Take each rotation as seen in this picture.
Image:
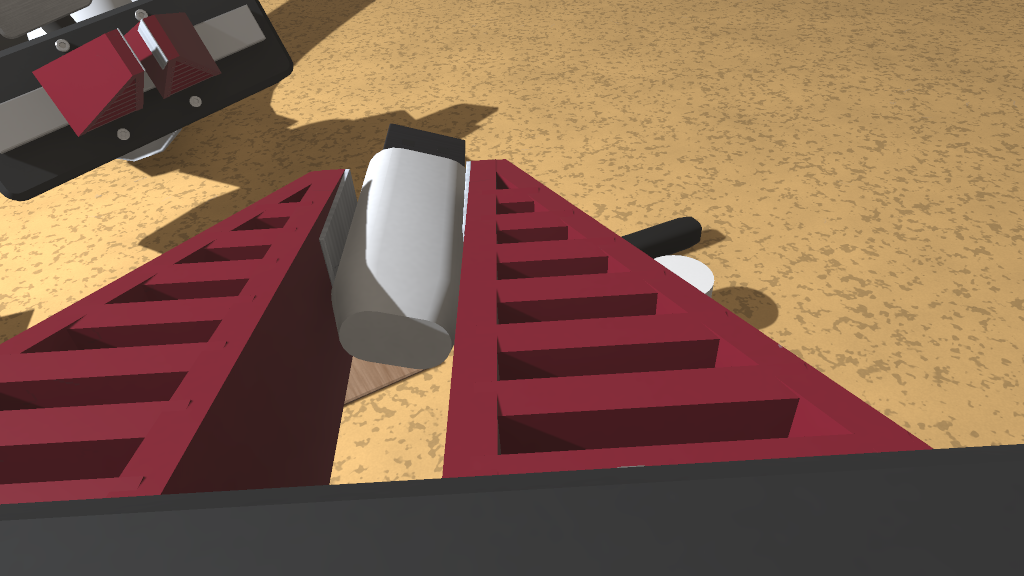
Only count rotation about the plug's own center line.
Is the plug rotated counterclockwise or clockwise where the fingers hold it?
clockwise
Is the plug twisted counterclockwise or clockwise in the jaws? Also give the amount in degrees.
clockwise, 18.0 degrees
